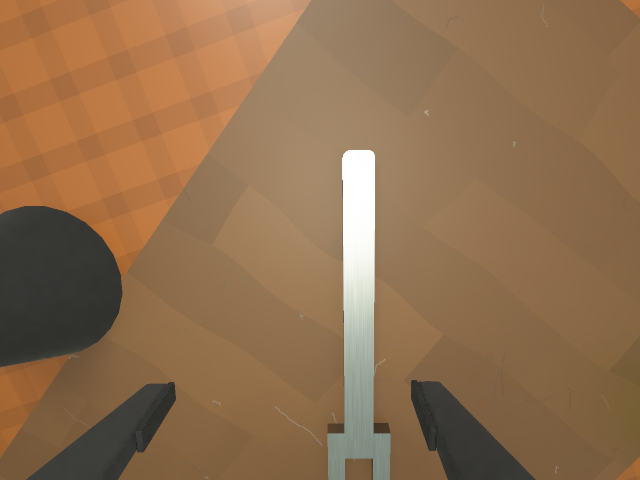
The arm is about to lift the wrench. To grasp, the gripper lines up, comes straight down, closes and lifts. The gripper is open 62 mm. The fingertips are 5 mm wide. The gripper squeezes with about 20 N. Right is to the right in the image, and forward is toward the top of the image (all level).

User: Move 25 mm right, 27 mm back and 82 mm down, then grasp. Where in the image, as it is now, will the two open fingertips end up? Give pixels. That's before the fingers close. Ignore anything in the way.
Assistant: (293, 348) and (427, 347)

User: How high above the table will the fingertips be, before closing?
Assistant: 2 mm

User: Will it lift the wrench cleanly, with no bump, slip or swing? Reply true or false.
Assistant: true
